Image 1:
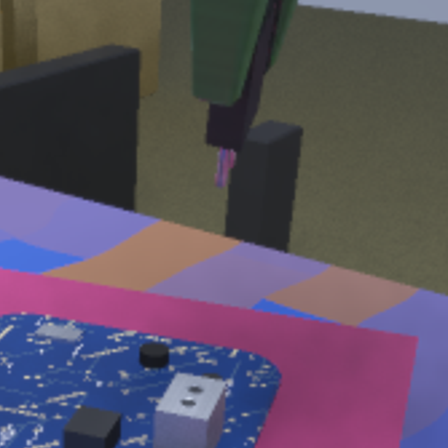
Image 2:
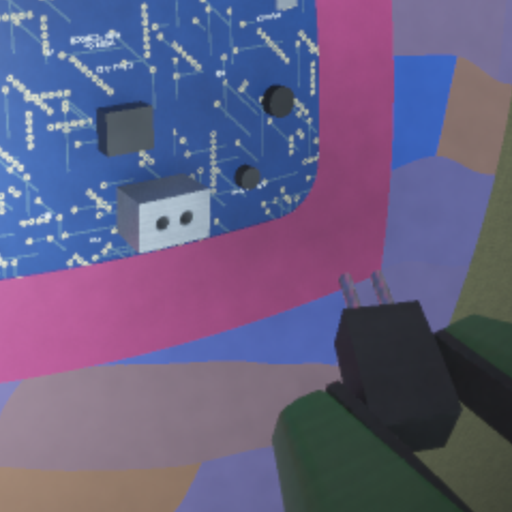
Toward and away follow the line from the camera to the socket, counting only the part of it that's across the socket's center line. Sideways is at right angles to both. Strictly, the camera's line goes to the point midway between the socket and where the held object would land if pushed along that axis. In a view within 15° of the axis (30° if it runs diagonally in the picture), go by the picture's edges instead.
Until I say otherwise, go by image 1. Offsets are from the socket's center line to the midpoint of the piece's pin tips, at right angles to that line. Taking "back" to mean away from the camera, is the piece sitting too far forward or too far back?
too far back
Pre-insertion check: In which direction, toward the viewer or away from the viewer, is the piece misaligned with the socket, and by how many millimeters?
Away from the viewer, 13 mm
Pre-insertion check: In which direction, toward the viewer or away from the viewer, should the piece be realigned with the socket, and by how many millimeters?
Toward the viewer, 13 mm
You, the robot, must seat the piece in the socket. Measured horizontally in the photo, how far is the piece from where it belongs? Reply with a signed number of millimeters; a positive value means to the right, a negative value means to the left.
+3 mm
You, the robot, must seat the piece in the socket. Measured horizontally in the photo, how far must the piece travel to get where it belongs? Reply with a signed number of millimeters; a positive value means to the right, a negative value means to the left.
-3 mm
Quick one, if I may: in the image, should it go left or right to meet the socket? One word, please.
left
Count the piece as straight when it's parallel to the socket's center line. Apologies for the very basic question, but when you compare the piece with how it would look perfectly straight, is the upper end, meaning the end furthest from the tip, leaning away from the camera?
No
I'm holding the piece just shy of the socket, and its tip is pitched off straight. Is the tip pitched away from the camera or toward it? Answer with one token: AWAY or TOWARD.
AWAY
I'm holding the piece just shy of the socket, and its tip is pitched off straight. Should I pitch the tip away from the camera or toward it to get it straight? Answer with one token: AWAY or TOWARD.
TOWARD
